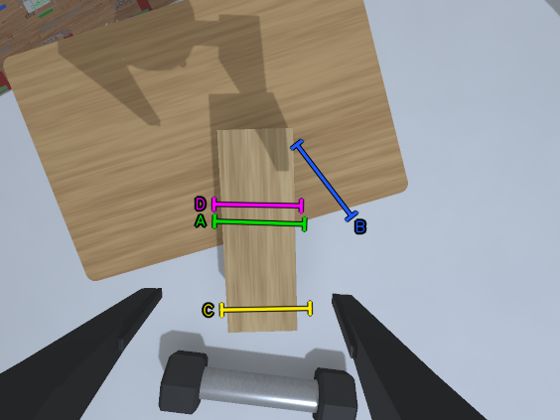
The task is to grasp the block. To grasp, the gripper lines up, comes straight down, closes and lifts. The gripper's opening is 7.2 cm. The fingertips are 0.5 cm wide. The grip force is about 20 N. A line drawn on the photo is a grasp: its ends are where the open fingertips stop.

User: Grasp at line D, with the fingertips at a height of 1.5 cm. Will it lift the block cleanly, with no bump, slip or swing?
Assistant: Yes.
